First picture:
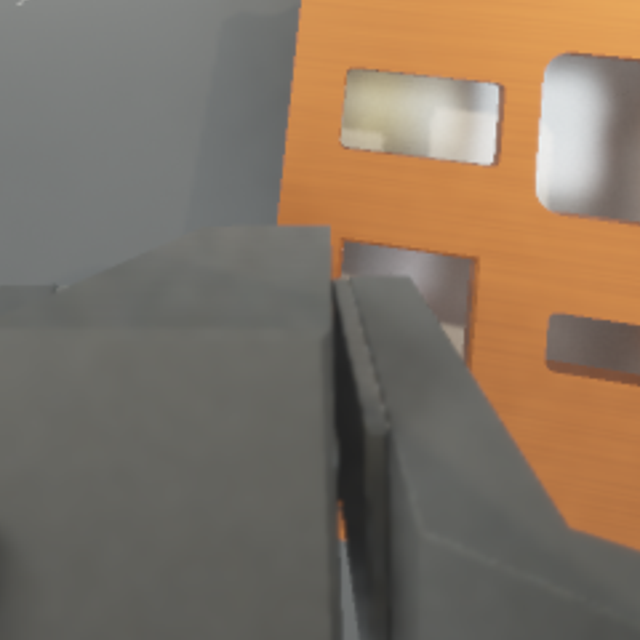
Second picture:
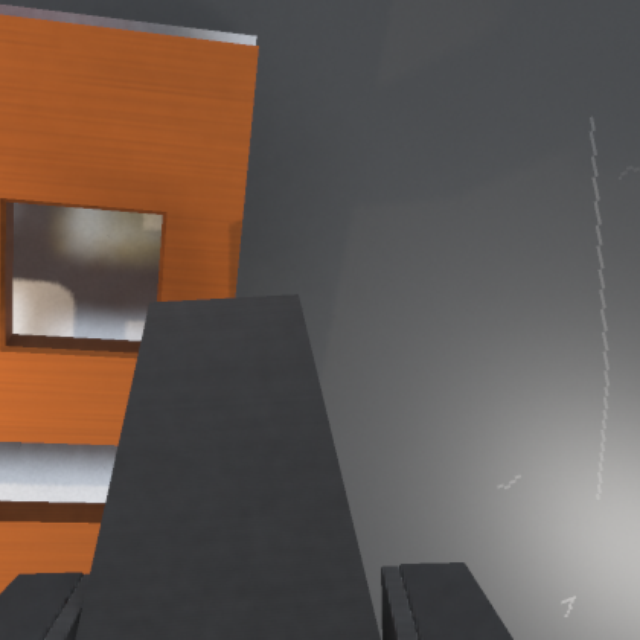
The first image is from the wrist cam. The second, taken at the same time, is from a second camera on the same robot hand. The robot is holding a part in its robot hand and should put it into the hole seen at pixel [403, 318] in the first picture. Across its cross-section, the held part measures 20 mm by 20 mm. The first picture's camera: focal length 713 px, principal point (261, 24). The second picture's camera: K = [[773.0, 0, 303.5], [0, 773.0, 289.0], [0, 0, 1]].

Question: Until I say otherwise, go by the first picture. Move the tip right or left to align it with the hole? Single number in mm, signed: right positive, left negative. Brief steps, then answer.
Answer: Tip at (268, 291), hole at (403, 318)
Gap along the axis ≈ 16.5 mm
Pushed straight in, it lands at (280, 267)
Its miss has a component of 121.9 px left
Scale that way ≈ 5.7 px/mm
Offset = 121.9 / 5.7 = 21.4 mm
Answer: 21.4
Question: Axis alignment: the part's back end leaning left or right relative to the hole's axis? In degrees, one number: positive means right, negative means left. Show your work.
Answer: Tip at (268, 291)
50 mm back along its center line: (220, 385)
If it were straight, that would be at (194, 439)
The difference has a component of 25.6 px right
At about 11.18 px/mm, that's 25.6 / 11.18 = 2.3 mm
Its back end leans asin(2.3 / 50) = 3° that way, so its tip points left
Answer: 3
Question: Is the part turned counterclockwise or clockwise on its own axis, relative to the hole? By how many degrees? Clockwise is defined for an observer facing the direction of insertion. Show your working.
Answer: Across its tip, its midline runs from (208, 291) to (329, 291)
Matched to the hole, that would run from (209, 282) to (329, 300)
So it's rolled about 8° counterclockwise
Answer: counterclockwise, 8°
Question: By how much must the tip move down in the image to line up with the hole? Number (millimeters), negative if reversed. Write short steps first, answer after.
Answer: Tip at (268, 291), hole at (403, 318)
Gap along the axis ≈ 16.5 mm
Pushed straight in, it lands at (280, 267)
Its miss has a component of 45.7 px up in the image
Scale that way ≈ 5.87 px/mm
Offset = 45.7 / 5.87 = 7.8 mm
Answer: 7.8
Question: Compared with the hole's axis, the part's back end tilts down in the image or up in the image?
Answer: up
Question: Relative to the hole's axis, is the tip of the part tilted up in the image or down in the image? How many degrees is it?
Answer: down, 5°
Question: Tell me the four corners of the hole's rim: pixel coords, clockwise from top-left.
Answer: (344, 241), (476, 260), (464, 398), (330, 374)
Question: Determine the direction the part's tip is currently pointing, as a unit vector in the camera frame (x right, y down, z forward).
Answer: [0.09, 0.20, 0.97]
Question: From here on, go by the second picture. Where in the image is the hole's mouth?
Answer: (82, 282)
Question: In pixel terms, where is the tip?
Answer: (228, 362)
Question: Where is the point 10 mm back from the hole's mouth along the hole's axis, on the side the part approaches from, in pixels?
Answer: (73, 302)
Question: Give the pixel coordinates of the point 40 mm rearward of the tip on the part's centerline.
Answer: (232, 562)
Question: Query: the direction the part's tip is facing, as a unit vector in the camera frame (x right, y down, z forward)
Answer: [-0.10, -0.38, 0.92]
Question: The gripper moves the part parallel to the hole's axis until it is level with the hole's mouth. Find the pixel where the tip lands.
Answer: (223, 323)
